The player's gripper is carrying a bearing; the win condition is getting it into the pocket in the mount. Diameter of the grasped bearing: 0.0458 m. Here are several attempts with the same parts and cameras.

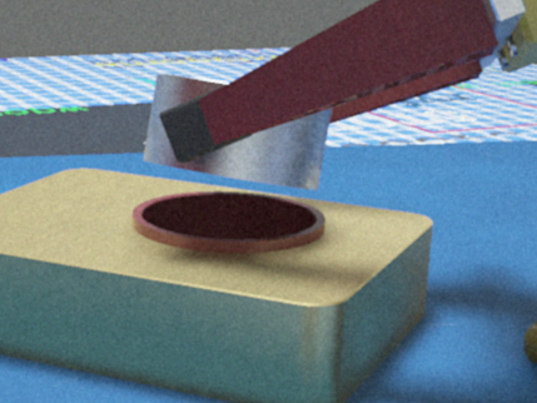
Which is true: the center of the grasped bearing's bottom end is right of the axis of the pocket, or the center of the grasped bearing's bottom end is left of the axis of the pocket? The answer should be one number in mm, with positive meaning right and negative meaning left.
0.1

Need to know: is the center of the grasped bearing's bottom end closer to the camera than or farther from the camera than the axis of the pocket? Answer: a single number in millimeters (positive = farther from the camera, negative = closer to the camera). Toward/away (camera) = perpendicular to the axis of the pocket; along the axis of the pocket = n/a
-2.3
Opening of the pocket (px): (228, 214)
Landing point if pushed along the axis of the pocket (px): (229, 216)
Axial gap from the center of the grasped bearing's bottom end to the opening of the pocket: 11.3 mm

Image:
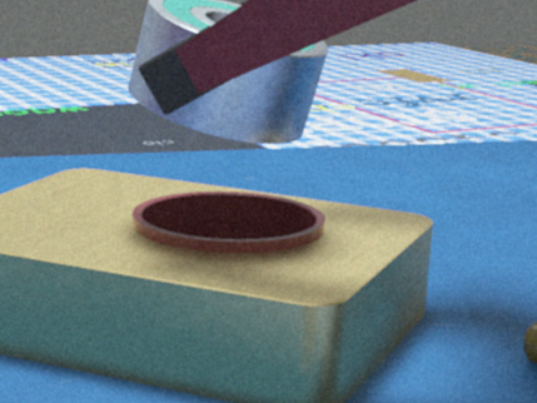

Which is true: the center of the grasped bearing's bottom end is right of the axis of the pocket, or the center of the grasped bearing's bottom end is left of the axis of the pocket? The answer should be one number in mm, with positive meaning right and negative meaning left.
-4.1

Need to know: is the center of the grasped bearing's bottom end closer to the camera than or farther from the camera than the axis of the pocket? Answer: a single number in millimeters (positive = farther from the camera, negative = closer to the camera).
-4.5
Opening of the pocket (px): (228, 214)
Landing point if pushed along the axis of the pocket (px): (213, 218)
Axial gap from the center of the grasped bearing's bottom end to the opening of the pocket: 28.7 mm

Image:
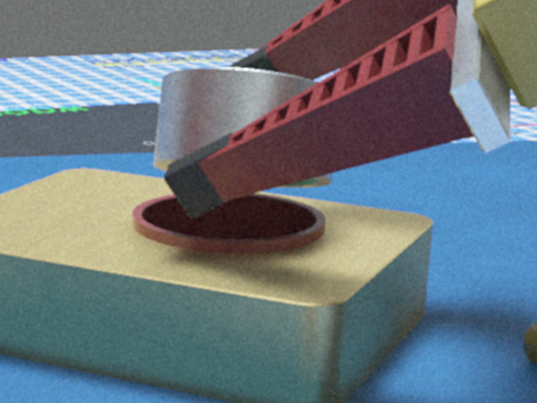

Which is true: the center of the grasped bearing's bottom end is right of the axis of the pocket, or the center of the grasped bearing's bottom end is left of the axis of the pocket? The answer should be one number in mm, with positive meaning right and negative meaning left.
3.1

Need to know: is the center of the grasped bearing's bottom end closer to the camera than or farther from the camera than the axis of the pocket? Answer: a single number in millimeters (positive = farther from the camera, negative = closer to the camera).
-6.2
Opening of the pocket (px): (228, 214)
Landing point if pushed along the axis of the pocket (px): (240, 221)
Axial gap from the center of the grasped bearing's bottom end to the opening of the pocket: 12.5 mm

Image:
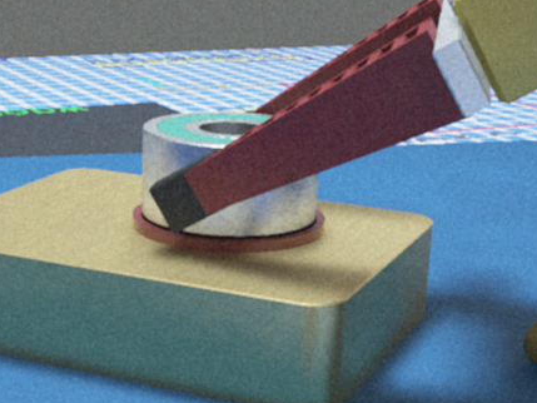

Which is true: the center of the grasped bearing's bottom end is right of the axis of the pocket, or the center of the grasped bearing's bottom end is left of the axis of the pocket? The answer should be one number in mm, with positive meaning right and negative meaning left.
0.0

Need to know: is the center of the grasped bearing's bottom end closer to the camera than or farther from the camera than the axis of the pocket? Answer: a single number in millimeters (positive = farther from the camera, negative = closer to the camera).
0.0
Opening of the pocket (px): (228, 214)
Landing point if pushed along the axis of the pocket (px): (228, 214)
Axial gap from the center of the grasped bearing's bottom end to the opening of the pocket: 0.8 mm

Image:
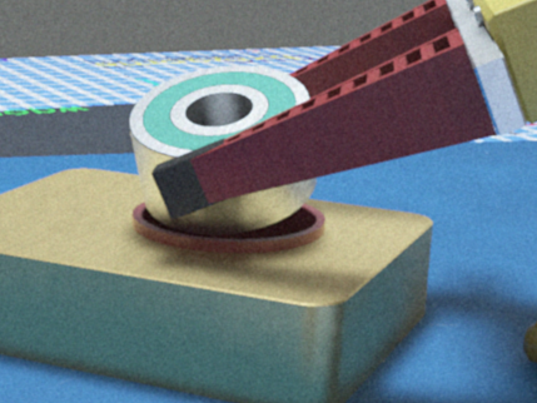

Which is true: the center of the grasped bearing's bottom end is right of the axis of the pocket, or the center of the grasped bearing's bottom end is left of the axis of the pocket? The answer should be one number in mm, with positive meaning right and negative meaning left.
0.0

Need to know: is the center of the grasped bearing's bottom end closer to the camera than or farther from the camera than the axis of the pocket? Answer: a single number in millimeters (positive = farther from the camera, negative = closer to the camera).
0.1
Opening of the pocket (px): (228, 214)
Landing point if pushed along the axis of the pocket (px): (228, 214)
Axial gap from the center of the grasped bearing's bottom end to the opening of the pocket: 8.4 mm

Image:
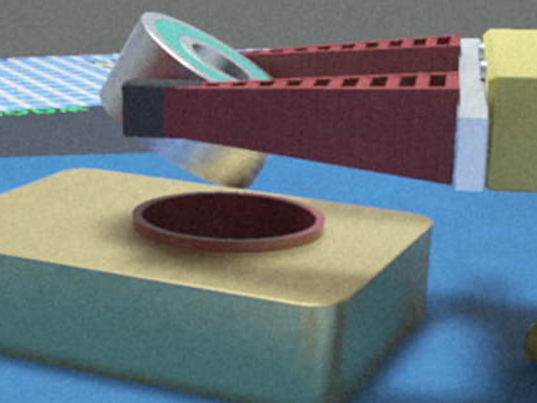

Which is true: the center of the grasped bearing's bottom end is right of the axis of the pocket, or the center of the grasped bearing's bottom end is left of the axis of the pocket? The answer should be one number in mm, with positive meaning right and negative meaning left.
-13.9

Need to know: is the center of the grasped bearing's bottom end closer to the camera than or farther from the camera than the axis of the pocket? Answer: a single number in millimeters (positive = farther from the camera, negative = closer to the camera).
-1.2
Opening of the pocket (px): (228, 214)
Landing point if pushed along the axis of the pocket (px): (176, 214)
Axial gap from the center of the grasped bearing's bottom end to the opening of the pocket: 20.7 mm

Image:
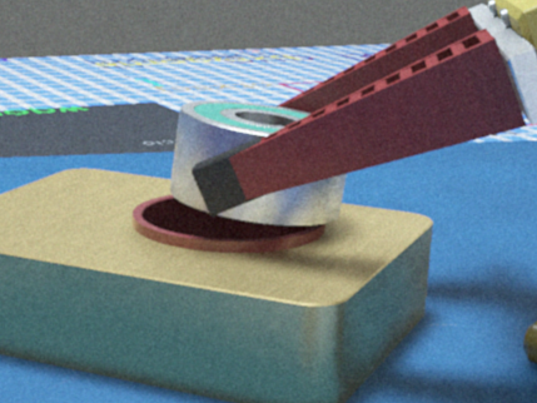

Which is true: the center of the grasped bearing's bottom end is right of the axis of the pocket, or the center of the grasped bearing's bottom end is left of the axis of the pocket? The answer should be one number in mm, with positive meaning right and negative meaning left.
6.7

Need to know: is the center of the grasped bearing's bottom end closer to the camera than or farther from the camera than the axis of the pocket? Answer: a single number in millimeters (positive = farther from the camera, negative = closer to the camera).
5.5
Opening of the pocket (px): (228, 214)
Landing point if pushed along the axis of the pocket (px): (254, 210)
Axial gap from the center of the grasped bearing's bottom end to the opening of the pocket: 2.6 mm

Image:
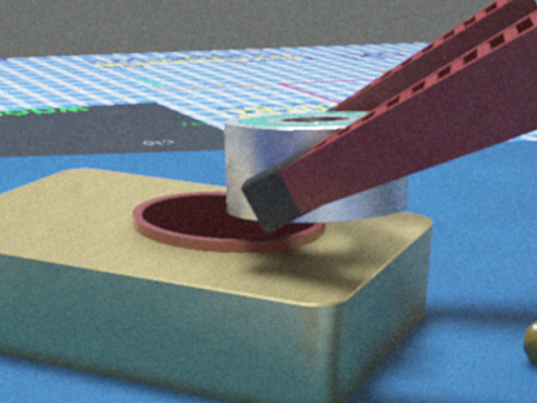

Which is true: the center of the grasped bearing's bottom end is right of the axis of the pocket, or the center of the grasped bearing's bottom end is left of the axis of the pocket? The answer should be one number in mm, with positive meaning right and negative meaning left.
22.7

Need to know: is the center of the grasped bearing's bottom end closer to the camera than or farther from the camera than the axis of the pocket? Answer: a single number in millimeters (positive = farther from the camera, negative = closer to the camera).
-10.7
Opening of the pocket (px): (228, 214)
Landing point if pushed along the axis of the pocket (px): (315, 229)
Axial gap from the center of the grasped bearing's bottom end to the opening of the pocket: 5.7 mm
